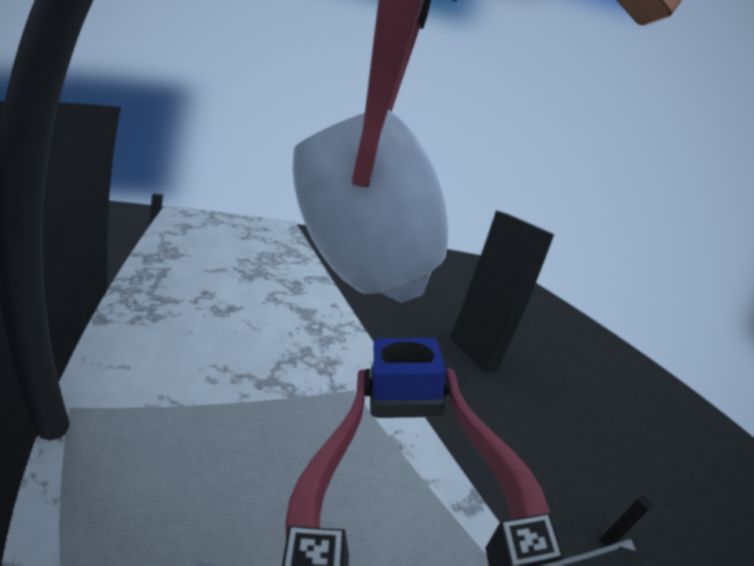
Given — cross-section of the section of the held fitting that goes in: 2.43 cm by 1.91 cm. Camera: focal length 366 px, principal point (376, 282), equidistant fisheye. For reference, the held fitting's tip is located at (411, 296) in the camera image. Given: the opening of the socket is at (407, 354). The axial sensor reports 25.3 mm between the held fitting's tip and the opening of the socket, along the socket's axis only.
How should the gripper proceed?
Swing the held fitting's back end 22° right, pivoting on its tip. Move the held fitting 0.8 mm left and 8.4 mm toward the camera. Then push it straight in.
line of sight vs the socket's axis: 59°
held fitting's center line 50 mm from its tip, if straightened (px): (414, 182)
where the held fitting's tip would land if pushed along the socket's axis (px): (409, 345)
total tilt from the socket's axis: 23°
